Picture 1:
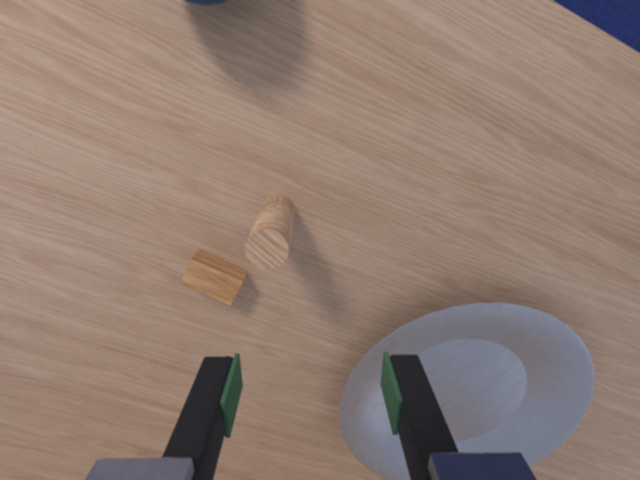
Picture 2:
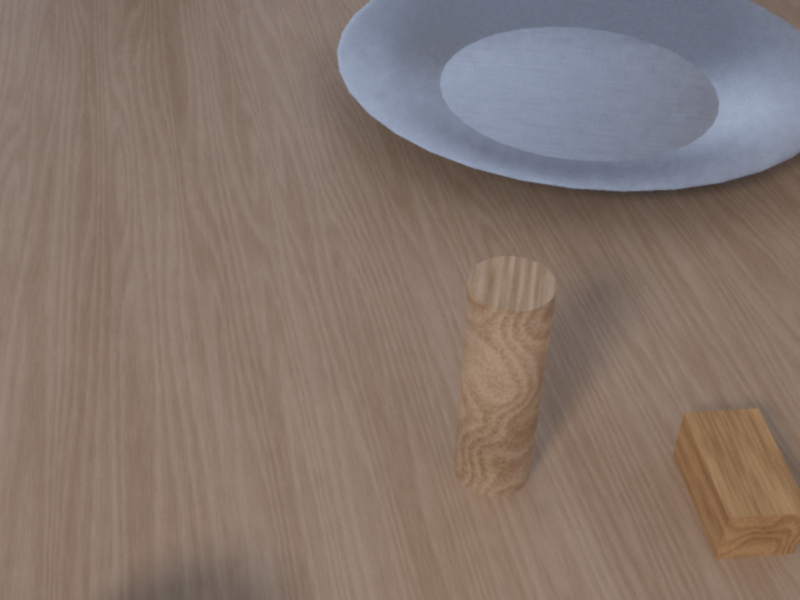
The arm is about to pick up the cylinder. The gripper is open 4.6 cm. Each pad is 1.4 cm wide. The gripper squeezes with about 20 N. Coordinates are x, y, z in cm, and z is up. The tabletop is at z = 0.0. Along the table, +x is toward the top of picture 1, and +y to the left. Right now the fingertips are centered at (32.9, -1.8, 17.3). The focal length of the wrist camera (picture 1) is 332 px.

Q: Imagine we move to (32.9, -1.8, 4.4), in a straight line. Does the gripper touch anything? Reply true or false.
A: true

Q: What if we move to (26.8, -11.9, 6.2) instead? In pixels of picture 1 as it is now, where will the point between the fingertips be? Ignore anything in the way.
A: (453, 317)

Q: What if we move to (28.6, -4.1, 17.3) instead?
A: (374, 455)

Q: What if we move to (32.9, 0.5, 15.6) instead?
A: (249, 336)

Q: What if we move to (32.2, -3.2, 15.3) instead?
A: (349, 344)
